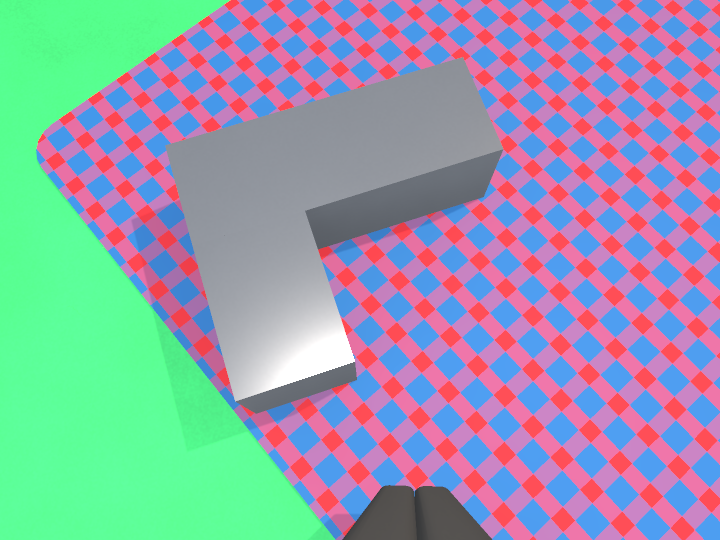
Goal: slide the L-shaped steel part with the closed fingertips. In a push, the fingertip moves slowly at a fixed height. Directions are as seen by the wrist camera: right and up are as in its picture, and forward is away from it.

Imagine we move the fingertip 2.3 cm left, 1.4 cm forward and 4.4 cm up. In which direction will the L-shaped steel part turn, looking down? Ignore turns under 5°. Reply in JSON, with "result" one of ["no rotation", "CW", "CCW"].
{"result": "CW"}

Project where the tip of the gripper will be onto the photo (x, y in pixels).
(312, 298)

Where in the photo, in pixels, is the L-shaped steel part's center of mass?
(318, 218)

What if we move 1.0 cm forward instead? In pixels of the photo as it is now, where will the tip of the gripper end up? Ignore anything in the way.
(409, 488)
